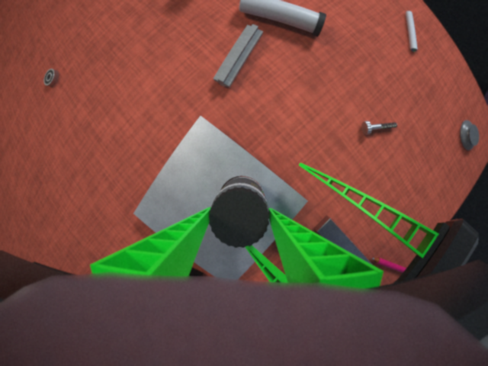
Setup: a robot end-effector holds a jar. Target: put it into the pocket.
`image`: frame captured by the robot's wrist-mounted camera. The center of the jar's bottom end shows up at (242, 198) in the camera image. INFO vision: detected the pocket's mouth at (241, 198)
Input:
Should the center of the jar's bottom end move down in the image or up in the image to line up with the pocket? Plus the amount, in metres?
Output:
0.000 m
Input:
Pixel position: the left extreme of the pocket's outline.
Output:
(219, 198)
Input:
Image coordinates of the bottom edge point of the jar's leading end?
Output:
(242, 217)
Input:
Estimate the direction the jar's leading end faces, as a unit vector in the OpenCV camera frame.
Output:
[0.03, -0.14, 0.99]
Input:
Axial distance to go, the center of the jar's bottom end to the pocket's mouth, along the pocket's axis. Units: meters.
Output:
Can't tell exactly from nearly end-on: roughly 0.000 to 0.011 m. A side view would help.
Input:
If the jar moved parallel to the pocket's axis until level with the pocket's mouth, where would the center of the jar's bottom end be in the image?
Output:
(242, 198)
